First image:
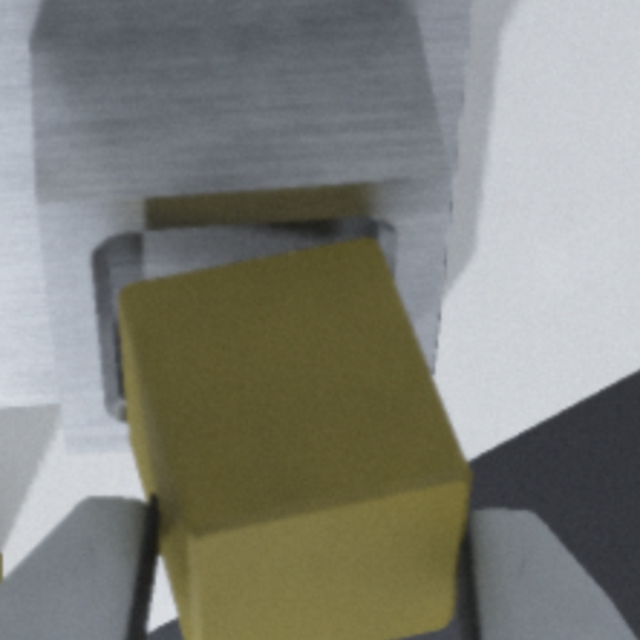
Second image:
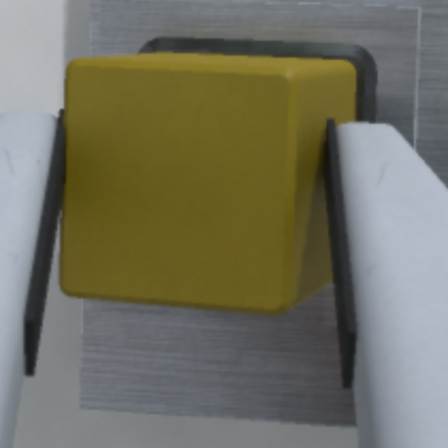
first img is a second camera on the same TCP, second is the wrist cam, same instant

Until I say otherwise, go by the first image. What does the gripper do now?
Tilt the held workpiece's back end 9 degrees left, pivoting on its leading end. Then push it straight in.
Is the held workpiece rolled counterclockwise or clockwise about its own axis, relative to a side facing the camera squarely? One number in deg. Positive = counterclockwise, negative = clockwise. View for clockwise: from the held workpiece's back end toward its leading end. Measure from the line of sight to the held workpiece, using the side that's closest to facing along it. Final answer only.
-12
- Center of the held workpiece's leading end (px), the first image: [248, 341]
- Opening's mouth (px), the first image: [245, 325]
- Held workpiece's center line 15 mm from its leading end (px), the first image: [287, 459]
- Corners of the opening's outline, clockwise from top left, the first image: [105, 245], [382, 225], [370, 397], [120, 416]
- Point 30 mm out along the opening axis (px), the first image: [275, 577]
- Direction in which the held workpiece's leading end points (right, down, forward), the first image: [-0.25, -0.76, 0.60]
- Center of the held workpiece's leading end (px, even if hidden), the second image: [249, 162]
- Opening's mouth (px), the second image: [251, 161]
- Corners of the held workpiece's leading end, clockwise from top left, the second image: [157, 58], [351, 66], [344, 270], [150, 255]
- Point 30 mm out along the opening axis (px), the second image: [220, 186]
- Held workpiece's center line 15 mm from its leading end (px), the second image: [213, 173]
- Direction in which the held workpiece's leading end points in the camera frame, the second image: [0.32, -0.01, 0.95]
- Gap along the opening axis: 2.1 mm
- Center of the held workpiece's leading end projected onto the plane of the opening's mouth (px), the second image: [251, 161]
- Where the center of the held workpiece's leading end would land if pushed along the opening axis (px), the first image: [246, 325]
